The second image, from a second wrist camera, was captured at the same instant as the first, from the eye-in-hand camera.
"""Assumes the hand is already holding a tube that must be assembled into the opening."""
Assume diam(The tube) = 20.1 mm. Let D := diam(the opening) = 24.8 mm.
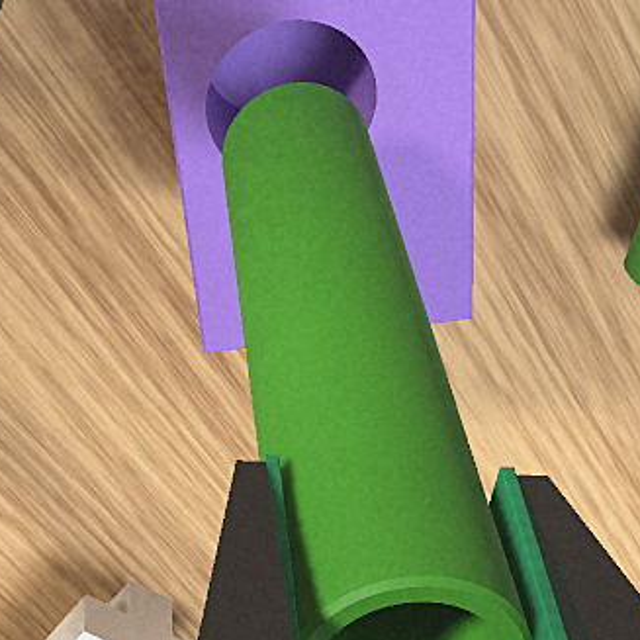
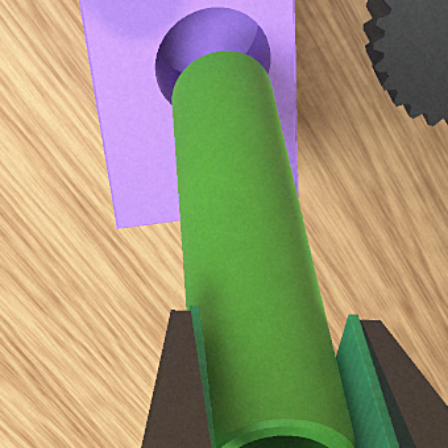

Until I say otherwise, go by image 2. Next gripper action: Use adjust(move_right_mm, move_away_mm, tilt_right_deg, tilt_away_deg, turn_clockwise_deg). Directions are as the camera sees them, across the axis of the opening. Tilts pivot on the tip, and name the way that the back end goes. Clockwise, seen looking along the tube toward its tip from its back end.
adjust(-0.5, -0.3, 1, -2, 0)
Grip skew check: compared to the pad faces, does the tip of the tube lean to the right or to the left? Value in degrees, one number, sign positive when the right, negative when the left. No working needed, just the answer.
1
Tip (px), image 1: (295, 154)
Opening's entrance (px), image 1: (290, 104)
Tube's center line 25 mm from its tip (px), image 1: (314, 239)
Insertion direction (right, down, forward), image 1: [0.04, -0.67, 0.74]
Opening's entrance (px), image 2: (212, 64)
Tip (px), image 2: (221, 98)
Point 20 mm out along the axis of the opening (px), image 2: (220, 106)
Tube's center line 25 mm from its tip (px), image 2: (231, 162)
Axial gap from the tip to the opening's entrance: 16.1 mm
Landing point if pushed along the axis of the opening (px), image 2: (215, 65)
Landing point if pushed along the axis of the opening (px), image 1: (286, 103)
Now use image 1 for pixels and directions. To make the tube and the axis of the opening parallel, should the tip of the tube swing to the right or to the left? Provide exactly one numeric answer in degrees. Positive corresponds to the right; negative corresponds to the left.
1
